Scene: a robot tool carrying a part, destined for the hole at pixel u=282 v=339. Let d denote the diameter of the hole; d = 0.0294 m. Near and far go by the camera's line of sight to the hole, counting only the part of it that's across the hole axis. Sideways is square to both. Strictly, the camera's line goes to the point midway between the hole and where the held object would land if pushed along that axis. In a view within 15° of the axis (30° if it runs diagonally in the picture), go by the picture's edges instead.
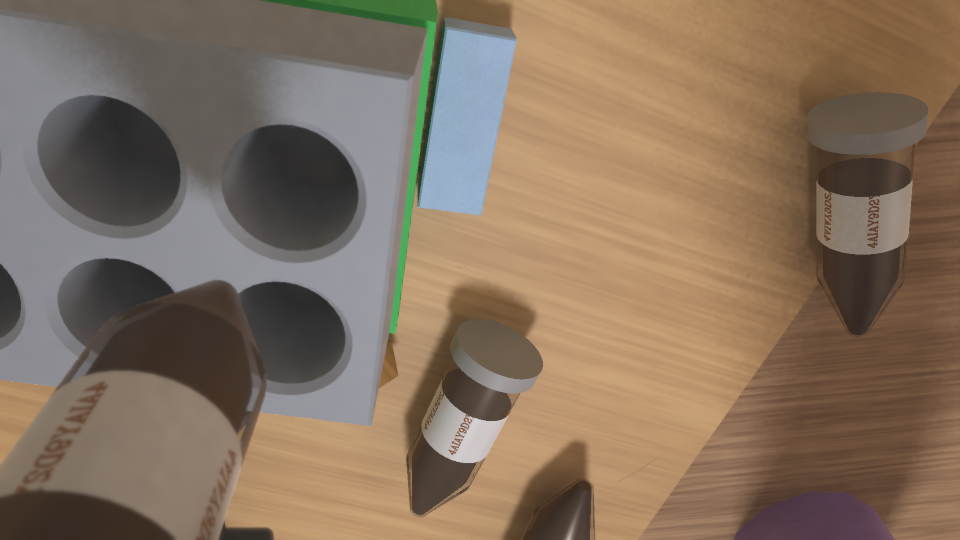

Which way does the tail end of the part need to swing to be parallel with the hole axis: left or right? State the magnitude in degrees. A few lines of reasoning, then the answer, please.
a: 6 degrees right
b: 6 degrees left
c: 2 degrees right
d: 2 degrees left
Tip at (219, 295)
50 mm back along its center line: (121, 488)
If it were straight, that would be at (106, 488)
The difference has a component of 14.1 px right
At about 7.86 px/mm, that's 14.1 / 7.86 = 1.8 mm
Its tail end leans asin(1.8 / 50) = 2° that way, so its tip points left
Final answer: d

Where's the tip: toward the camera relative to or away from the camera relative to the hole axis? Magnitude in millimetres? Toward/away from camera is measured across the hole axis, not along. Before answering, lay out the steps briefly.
Tip at (219, 295), hole at (282, 339)
Gap along the axis ≈ 23.4 mm
Pushed straight in, it lands at (252, 240)
Its miss has a component of 78.3 px toward the camera
Scale that way ≈ 3.66 px/mm
Offset = 78.3 / 3.66 = 21.4 mm
Final answer: toward, 21.4 mm

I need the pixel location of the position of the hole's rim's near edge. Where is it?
(305, 292)

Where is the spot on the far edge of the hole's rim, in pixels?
(259, 382)

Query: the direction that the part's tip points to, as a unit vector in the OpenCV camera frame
[-0.04, -0.49, 0.87]
